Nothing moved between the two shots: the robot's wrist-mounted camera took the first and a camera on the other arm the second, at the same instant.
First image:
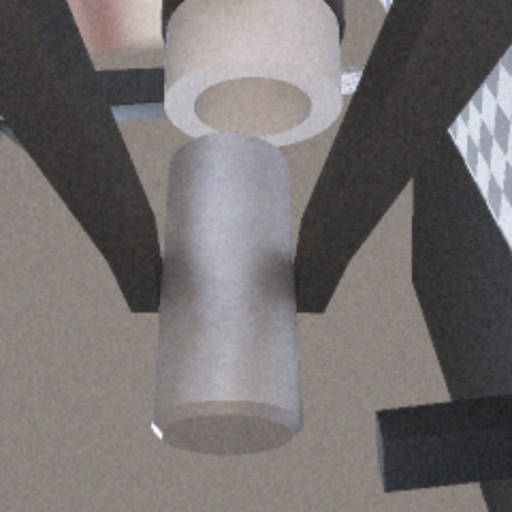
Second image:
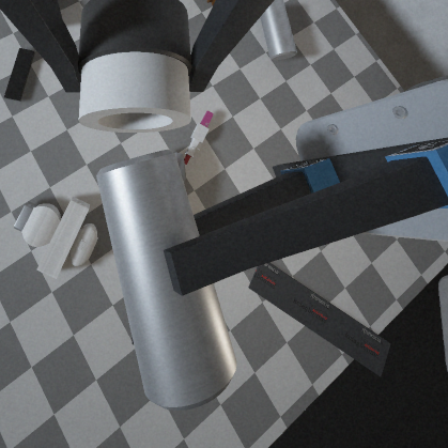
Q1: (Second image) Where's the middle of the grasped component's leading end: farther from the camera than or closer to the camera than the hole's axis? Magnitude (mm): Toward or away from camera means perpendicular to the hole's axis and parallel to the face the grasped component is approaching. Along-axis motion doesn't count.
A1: Closer, 5.7 mm
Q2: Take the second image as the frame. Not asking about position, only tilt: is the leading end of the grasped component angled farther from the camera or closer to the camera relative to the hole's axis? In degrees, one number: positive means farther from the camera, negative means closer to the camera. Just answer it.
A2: -4
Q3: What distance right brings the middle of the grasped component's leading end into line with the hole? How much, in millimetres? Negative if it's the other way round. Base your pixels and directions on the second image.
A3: 0.3
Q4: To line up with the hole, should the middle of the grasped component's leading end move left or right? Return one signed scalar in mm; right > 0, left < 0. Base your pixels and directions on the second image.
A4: 0.3
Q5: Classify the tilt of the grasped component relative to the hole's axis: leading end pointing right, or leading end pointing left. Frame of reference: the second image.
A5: Left
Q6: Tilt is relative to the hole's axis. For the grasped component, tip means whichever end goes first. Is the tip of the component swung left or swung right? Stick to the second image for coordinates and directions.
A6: It's swung left.
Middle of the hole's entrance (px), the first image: (252, 109)
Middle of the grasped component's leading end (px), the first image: (228, 167)
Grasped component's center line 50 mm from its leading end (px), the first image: (227, 373)
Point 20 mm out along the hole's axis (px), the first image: (252, 189)
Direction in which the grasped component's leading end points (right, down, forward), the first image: [0.00, -0.85, 0.53]
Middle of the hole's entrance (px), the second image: (135, 122)
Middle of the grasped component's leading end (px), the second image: (134, 159)
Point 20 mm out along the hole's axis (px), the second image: (135, 179)
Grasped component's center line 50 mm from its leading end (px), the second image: (179, 329)
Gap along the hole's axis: 14.0 mm
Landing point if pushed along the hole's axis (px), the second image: (134, 118)
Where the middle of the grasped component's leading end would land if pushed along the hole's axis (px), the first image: (229, 112)
